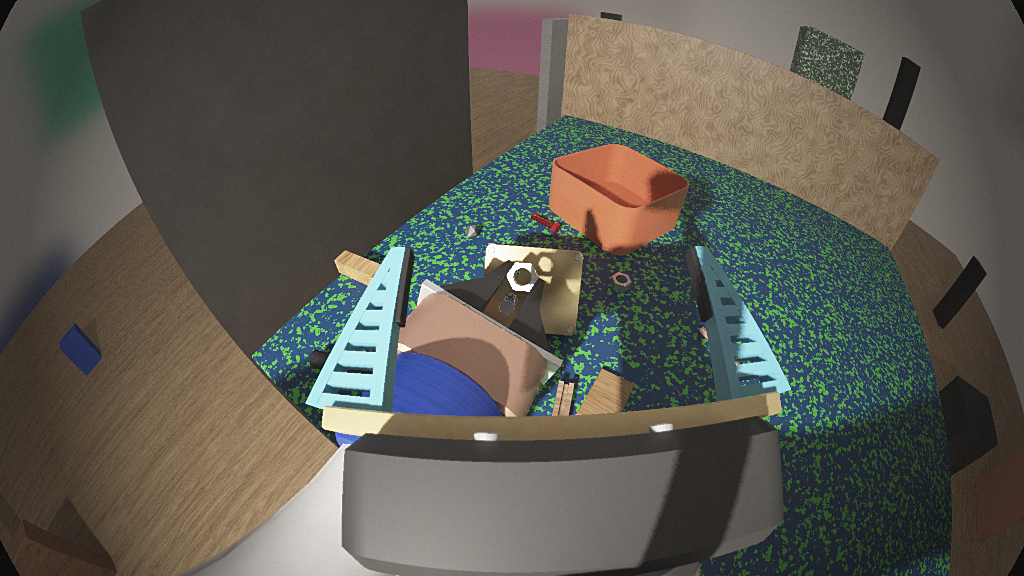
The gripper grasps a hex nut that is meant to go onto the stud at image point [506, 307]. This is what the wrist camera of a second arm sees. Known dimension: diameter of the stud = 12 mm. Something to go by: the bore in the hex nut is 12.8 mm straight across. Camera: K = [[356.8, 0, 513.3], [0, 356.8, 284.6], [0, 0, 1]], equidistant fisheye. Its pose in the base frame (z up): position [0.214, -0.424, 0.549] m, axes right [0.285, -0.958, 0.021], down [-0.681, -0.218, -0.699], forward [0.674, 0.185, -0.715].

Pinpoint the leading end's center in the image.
(523, 276)
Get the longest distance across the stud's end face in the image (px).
15
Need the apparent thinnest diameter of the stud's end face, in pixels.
15
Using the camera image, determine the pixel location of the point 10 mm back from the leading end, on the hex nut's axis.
(522, 276)
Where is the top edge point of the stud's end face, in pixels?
(506, 300)
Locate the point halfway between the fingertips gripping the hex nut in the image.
(525, 272)
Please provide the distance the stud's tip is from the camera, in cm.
26.9 cm
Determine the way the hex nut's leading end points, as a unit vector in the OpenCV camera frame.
[0.10, -0.09, 0.99]
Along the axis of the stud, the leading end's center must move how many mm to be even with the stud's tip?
Hard to tell from nearly end-on: about 0 to 25 mm. A look from the side would help.
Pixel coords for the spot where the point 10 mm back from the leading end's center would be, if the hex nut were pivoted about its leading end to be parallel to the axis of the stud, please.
(522, 277)
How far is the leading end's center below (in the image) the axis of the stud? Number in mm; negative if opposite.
-24.7
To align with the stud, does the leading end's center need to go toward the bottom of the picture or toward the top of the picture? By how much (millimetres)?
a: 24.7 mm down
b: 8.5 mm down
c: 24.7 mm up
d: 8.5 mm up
a
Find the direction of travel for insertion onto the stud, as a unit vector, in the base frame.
[0.76, 0.14, -0.63]
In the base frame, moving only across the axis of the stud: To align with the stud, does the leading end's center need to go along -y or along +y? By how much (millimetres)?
7.7 mm +y
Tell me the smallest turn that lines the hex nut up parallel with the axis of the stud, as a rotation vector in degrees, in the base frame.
[2, -1, 2]
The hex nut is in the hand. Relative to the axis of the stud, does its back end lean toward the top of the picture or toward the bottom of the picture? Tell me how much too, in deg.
1 degree up
